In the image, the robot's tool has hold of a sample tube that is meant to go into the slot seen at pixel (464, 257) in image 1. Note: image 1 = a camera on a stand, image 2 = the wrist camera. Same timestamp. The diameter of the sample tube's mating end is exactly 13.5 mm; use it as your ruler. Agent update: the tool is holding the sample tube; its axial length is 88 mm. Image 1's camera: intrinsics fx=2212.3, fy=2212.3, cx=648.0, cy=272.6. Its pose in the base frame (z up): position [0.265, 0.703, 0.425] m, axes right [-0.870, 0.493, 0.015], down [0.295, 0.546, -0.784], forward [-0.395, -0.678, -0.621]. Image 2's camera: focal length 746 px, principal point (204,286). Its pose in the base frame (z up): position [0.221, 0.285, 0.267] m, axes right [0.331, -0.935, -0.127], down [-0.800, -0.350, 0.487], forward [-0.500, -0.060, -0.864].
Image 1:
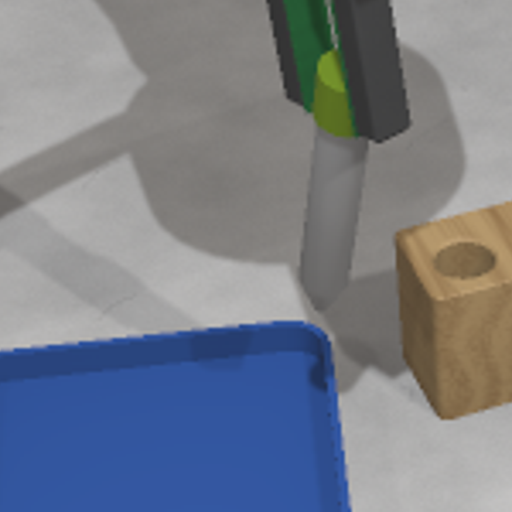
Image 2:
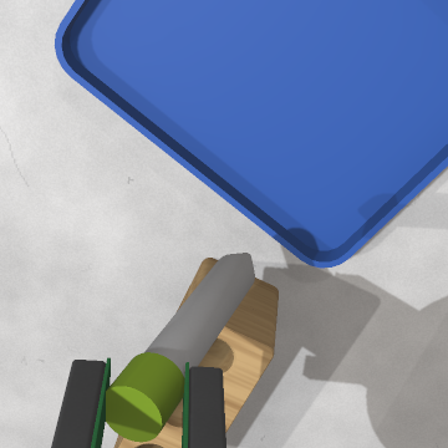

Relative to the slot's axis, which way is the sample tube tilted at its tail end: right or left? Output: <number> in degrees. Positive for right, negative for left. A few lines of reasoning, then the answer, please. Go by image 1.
Tip at (319,307)
50 mm back along its center line: (336,178)
If it were straight, that would be at (304,155)
The difference has a component of 30.9 px right
At about 3.97 px/mm, that's 30.9 / 3.97 = 7.8 mm
Its tail end leans asin(7.8 / 50) = 9° that way, so its tip points left
=> 9
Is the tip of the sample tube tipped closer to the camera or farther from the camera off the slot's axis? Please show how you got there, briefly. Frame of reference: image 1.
Tip at (319,307)
50 mm back along its center line: (336,178)
If it were straight, that would be at (304,155)
The difference has a component of 20.5 px closer to the camera
At about 2.28 px/mm, that's 20.5 / 2.28 = 9.0 mm
Its tail end leans asin(9.0 / 50) = 10° that way, so its tip points farther from the camera
=> farther
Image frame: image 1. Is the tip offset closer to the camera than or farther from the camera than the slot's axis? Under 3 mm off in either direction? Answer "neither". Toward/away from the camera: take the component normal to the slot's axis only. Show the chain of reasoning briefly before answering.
Image 1: tip at (319,307), slot at (464,257)
Image 2: tip at (246,257), slot at (210,358)
Let g be the gap along the axis, d the offset away from image 1's camera, and s the offset to the right in image 1
s ≈ -40.2 mm
In image 1 it looks -11.6 mm out along the axis: 0.79 g + 0.61 d + 0.03 s = -11.6
In image 2 it looks 4.9 mm across the axis (right is positive): 0.85 d - 0.53 s = 4.9
Solving: g = 1.7 mm, d = -19.3 mm
=> closer
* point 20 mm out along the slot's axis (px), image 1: (461,200)
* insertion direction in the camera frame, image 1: [-0.02, 0.78, 0.62]
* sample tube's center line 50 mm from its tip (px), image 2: (190,333)
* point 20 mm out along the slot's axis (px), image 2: (203,391)
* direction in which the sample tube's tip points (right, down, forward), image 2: [0.36, -0.46, 0.81]
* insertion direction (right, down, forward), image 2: [0.13, -0.49, 0.86]
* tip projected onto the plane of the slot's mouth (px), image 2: (247,255)
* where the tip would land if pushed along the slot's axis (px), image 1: (320,311)
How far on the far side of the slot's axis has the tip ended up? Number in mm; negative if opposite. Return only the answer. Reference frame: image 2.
-44.2
